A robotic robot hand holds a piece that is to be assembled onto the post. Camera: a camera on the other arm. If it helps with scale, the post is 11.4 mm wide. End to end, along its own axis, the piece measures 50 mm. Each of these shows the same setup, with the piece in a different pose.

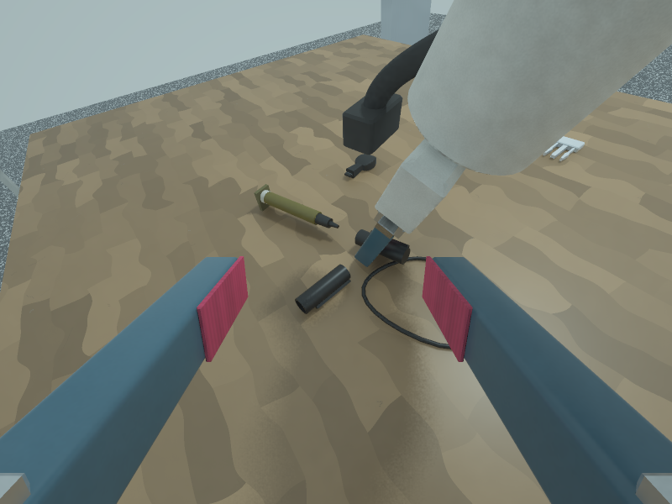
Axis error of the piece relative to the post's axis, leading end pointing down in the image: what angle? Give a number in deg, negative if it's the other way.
0
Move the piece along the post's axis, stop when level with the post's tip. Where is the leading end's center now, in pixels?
(339, 228)
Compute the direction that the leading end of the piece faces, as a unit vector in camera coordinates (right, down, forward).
[-0.78, -0.37, 0.50]

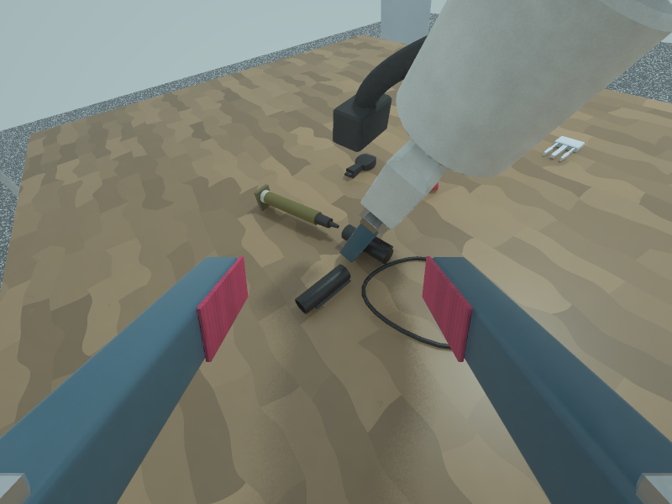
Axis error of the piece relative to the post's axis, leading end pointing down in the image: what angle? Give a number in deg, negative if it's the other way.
-7
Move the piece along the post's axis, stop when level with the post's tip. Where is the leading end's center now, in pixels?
(339, 228)
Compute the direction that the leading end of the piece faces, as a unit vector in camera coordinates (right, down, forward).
[-0.75, -0.49, 0.45]
